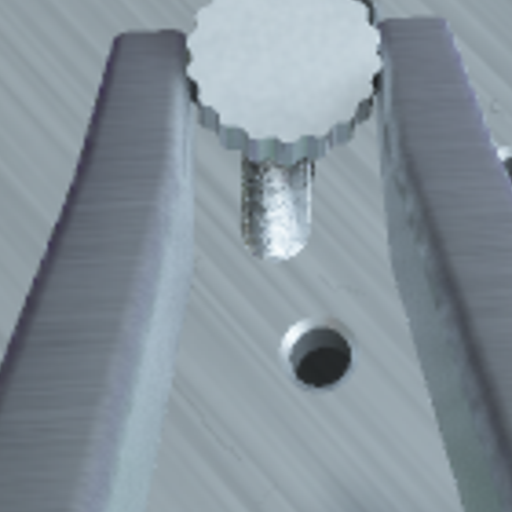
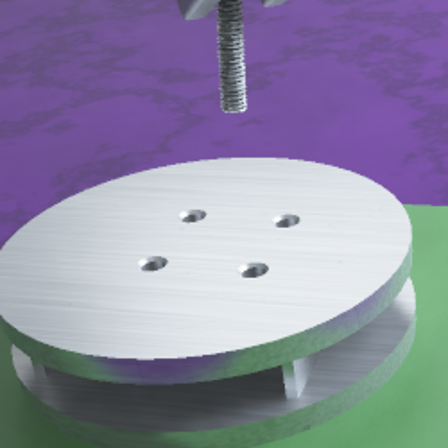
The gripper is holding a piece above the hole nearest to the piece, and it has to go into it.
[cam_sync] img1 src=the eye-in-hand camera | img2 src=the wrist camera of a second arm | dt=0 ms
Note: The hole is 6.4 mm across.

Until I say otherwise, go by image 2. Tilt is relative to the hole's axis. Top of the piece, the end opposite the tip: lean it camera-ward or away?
Camera-ward
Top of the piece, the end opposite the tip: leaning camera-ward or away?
Away
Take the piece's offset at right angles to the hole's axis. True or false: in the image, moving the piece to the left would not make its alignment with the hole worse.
True
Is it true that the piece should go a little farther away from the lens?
Yes
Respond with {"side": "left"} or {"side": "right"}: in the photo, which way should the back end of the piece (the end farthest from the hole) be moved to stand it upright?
{"side": "left"}
